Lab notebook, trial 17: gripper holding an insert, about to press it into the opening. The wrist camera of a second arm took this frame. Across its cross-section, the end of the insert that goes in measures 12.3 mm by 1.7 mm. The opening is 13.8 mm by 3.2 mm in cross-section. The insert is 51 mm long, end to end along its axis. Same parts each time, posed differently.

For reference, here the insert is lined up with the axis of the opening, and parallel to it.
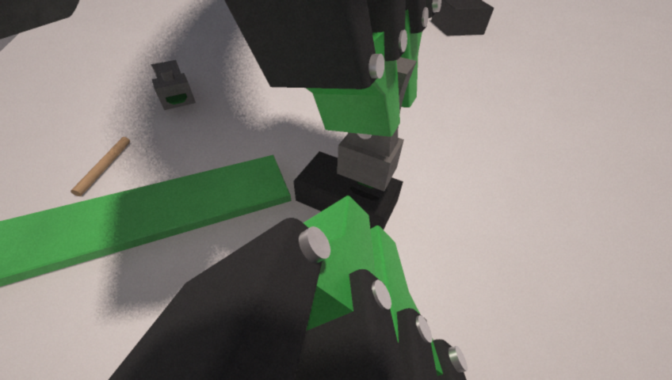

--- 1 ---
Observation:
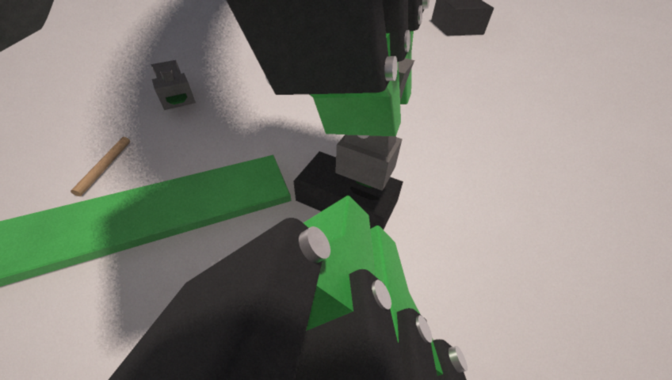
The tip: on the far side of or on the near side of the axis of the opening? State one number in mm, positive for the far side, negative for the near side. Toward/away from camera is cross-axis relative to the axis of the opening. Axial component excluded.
+0.2
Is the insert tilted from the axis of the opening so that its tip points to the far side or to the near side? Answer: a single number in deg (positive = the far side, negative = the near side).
0
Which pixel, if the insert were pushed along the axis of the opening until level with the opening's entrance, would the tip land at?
(362, 193)

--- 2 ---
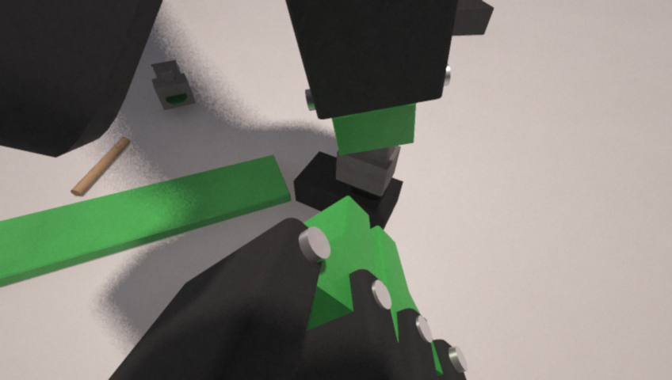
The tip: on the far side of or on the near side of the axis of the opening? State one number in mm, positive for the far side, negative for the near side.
+0.3
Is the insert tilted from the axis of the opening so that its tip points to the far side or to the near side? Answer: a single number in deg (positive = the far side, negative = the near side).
0
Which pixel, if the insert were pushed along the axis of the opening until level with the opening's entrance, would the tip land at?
(362, 193)
